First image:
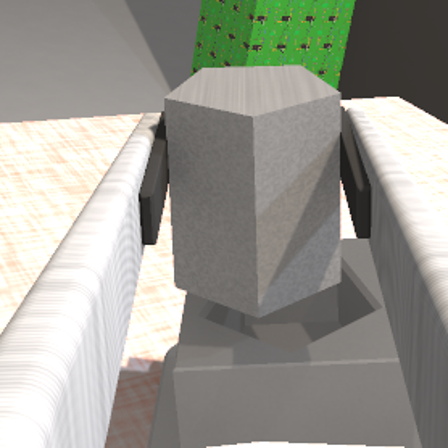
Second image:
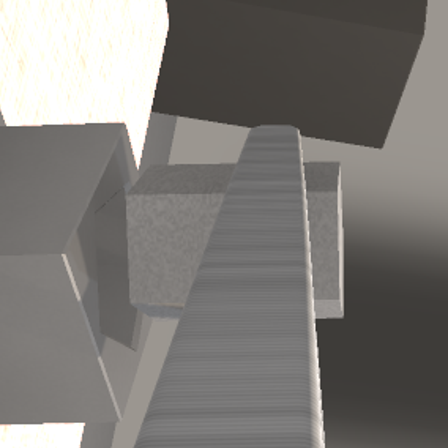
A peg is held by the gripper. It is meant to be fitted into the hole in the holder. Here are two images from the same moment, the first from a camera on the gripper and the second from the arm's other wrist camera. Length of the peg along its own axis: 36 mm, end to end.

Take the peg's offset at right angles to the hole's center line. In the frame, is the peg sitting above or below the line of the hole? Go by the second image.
Above
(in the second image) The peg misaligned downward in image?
No
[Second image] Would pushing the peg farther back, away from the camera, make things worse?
No
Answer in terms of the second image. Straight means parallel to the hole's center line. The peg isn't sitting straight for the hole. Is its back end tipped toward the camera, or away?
Away
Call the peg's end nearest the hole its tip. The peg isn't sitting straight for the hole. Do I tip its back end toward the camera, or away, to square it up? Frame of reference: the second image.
Toward
